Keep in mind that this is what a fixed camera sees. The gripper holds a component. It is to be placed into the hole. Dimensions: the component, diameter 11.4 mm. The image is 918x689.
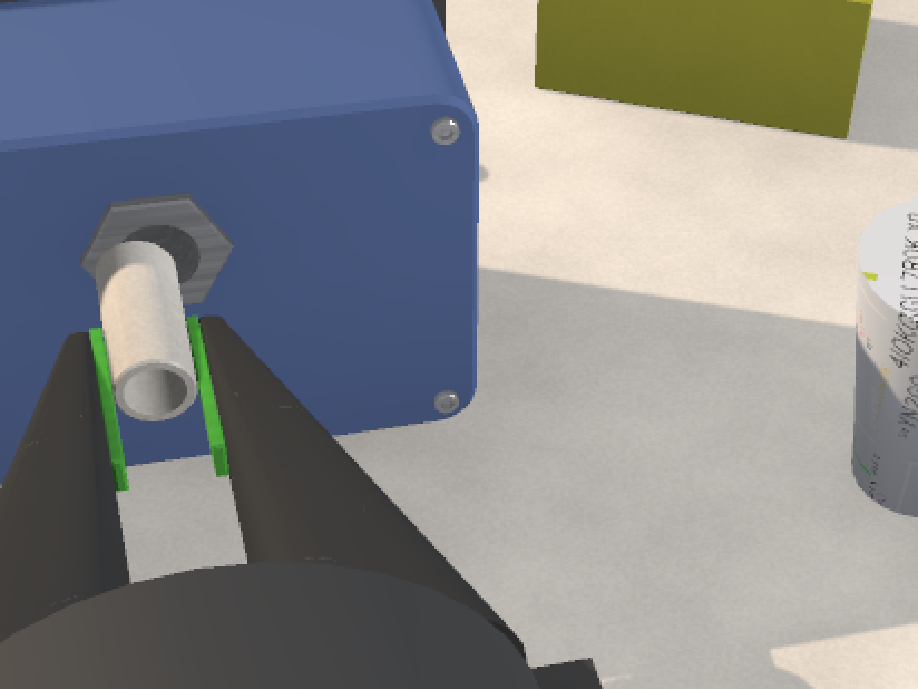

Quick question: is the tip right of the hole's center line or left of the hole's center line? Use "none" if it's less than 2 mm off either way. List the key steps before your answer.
Tip at [135, 272], hole at [158, 258]
Gap along the axis ≈ 4.5 mm
Pushed straight in, it lands at [132, 253]
Its miss has a component of 24.6 px left
Scale that way ≈ 6.97 px/mm
Offset = 24.6 / 6.97 = 3.5 mm
Final answer: left
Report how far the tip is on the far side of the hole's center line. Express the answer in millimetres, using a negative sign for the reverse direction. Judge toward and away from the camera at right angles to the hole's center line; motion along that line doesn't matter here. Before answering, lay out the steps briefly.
Tip at [135, 272], hole at [158, 258]
Gap along the axis ≈ 4.5 mm
Pushed straight in, it lands at [132, 253]
Its miss has a component of 8.9 px toward the camera
Scale that way ≈ 5.5 px/mm
Offset = 8.9 / 5.5 = 1.6 mm
Final answer: -1.6
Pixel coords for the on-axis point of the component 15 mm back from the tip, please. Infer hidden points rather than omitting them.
[147, 341]
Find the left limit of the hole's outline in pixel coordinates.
[116, 264]
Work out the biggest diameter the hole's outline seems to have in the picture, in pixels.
84
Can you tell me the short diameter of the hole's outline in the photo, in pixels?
65
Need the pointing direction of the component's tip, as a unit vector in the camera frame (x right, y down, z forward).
[-0.25, -0.76, 0.60]
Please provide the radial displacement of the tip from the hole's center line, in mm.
3.9
